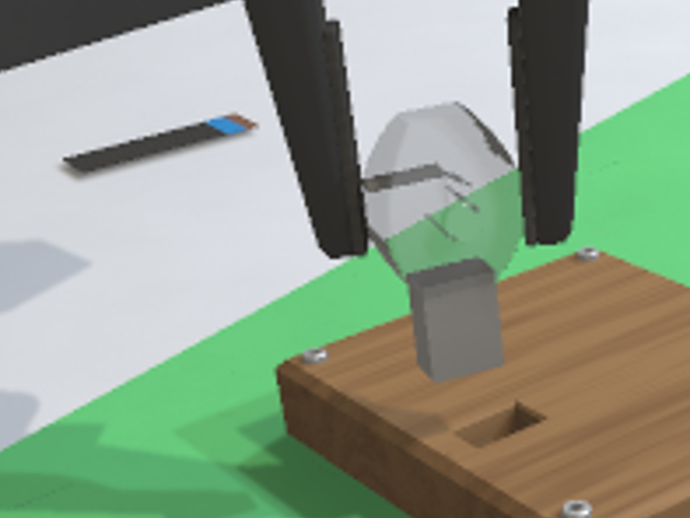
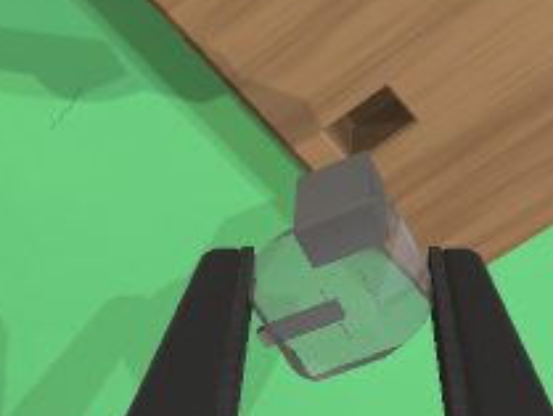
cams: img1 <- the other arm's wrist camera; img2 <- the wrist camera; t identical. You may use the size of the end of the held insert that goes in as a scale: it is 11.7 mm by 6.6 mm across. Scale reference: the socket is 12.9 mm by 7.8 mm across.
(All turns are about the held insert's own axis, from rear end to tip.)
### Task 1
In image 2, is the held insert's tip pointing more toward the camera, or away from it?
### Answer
away
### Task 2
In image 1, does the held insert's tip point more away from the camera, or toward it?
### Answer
away
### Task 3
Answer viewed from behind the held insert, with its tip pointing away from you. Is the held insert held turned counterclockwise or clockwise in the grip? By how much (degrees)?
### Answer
25.0° counterclockwise
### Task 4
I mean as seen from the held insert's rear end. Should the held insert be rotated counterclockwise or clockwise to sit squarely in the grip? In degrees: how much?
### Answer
25.0° clockwise
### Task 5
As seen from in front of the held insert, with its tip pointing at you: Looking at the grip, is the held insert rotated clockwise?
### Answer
yes
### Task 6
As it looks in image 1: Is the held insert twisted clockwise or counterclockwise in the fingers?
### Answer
counterclockwise
